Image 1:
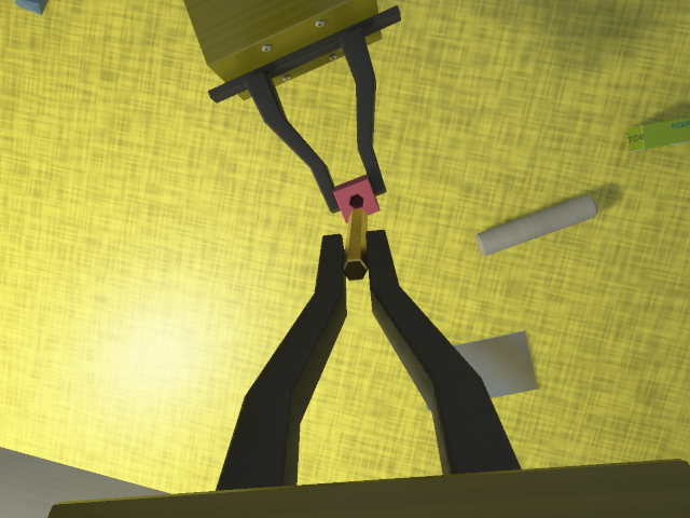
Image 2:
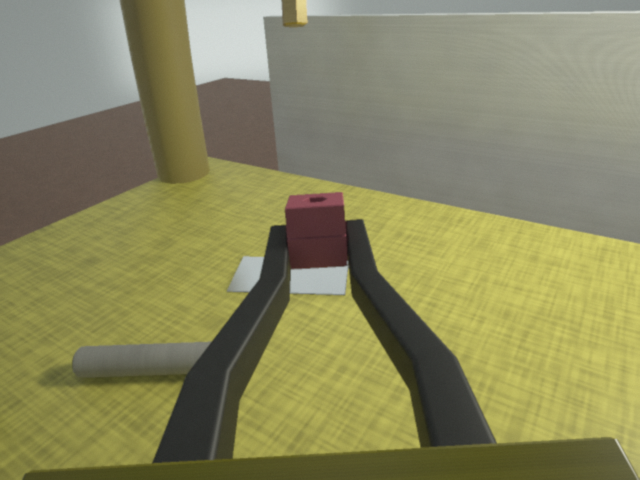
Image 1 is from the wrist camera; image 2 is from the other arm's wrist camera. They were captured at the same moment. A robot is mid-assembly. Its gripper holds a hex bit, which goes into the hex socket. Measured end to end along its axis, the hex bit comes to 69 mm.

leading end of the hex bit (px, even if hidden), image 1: (358, 216)
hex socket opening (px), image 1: (356, 201)
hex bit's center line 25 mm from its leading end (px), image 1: (357, 231)
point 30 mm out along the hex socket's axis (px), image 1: (356, 211)
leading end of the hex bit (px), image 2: (294, 25)
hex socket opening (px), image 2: (315, 199)
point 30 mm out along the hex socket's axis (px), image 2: (308, 116)
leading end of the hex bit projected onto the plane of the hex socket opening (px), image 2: (309, 201)
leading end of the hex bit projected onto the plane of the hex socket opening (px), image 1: (358, 195)

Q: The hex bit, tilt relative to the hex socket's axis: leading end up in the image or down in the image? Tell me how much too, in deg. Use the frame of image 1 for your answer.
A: 3° up

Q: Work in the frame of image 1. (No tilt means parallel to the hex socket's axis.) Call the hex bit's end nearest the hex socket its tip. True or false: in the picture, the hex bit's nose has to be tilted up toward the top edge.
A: False

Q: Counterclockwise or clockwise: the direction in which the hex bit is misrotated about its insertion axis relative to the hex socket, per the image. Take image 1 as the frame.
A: clockwise

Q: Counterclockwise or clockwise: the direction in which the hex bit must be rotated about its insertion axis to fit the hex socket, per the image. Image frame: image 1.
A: counterclockwise

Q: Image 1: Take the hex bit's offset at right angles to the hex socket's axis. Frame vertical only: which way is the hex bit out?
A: Toward the top

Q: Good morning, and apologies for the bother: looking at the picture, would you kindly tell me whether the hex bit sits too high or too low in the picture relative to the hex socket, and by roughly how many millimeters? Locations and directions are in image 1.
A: Too high, by 3.4 mm

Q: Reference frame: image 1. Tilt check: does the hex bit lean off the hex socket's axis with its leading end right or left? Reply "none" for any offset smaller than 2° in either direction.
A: none

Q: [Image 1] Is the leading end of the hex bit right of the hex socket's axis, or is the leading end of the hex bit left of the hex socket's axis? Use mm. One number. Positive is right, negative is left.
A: 0.8

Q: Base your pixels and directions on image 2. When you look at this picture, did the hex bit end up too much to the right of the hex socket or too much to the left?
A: left

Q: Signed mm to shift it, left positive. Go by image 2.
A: -2.2 mm
